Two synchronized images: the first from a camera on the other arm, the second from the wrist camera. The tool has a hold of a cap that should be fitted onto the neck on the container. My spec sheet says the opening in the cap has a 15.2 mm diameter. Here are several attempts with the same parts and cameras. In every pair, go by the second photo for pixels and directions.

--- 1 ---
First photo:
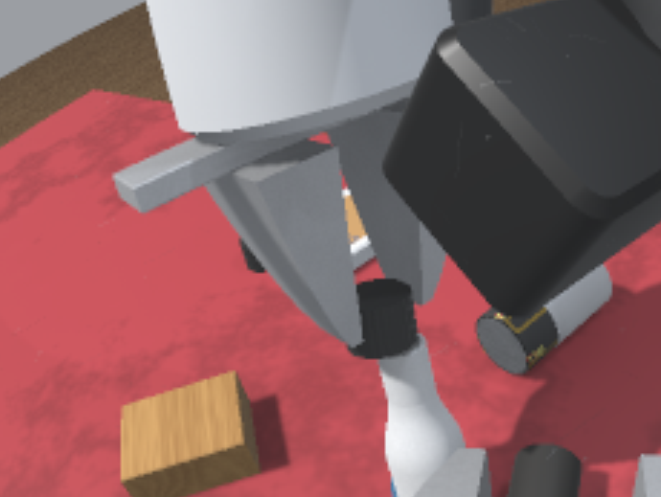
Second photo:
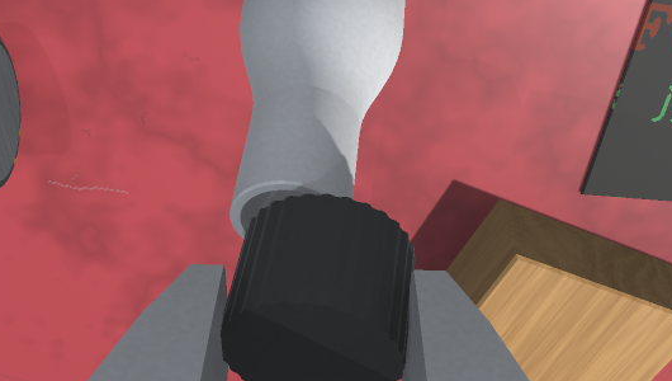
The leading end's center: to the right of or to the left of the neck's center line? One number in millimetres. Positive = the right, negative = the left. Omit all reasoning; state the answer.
5.1
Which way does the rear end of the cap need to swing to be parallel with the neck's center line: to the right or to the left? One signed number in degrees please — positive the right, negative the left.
3
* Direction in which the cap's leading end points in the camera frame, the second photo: [0.10, -0.67, 0.74]

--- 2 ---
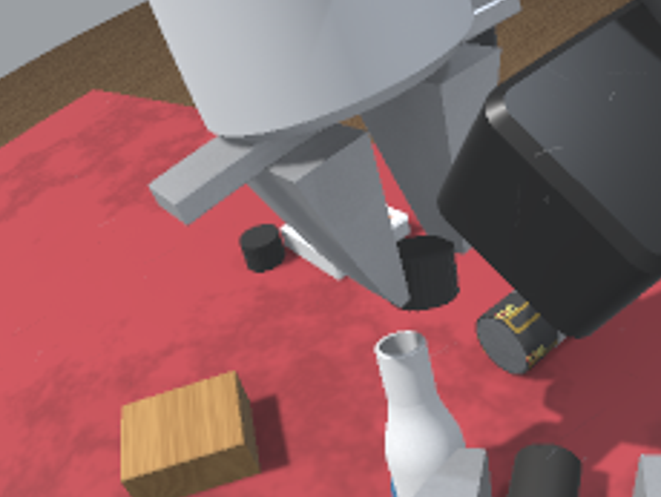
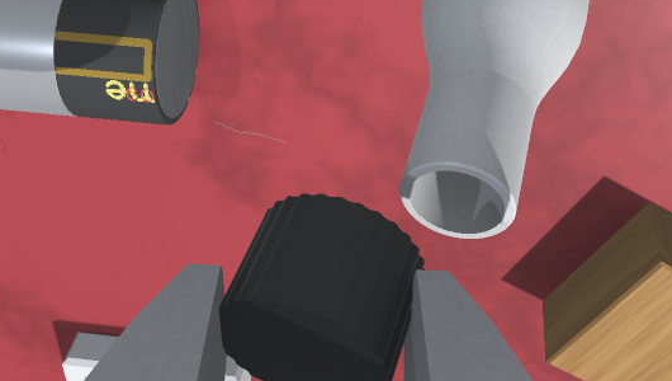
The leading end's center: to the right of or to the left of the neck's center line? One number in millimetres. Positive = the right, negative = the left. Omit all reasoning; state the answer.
-11.2
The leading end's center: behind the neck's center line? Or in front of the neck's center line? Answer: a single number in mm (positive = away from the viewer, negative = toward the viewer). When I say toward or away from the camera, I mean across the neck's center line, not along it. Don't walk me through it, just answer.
2.1
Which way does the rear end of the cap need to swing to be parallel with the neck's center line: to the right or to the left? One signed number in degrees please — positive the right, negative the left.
3
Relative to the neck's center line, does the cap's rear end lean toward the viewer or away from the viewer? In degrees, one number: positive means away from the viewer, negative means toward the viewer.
0
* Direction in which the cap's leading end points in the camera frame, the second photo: [0.29, -0.67, 0.69]

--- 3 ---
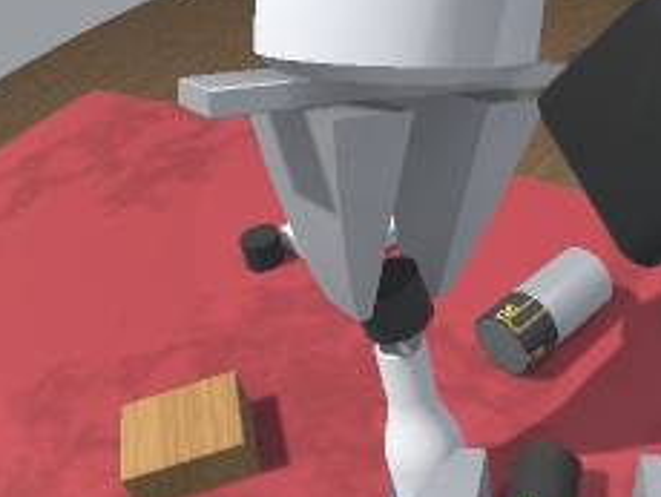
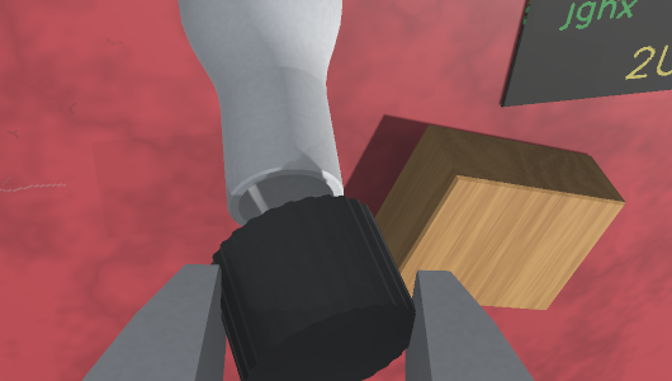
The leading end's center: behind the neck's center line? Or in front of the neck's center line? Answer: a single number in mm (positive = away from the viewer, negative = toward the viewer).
-2.5
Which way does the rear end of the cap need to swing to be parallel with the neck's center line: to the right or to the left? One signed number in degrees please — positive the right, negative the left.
-12
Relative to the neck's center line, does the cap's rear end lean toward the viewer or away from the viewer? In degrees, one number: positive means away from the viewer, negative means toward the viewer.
1
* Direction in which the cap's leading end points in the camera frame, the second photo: [-0.38, -0.71, 0.59]

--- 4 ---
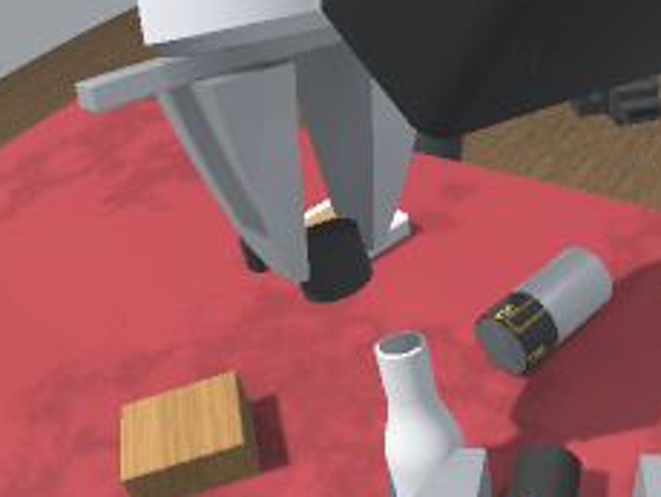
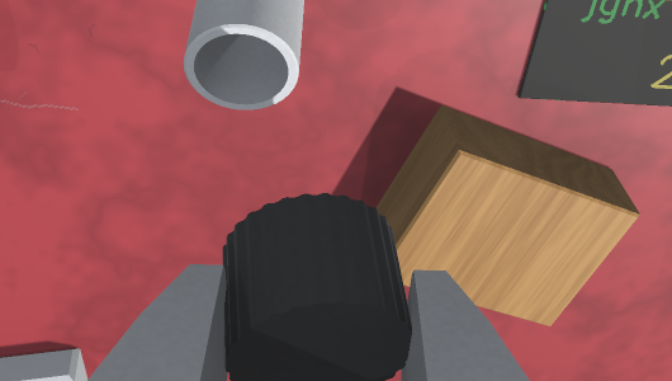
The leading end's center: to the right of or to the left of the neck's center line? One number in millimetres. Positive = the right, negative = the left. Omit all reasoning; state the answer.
10.0
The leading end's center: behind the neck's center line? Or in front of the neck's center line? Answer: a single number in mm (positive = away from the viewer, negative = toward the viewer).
8.4
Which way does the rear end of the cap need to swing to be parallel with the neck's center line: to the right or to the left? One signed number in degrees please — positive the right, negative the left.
-8
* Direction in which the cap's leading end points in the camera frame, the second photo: [-0.16, -0.67, 0.72]
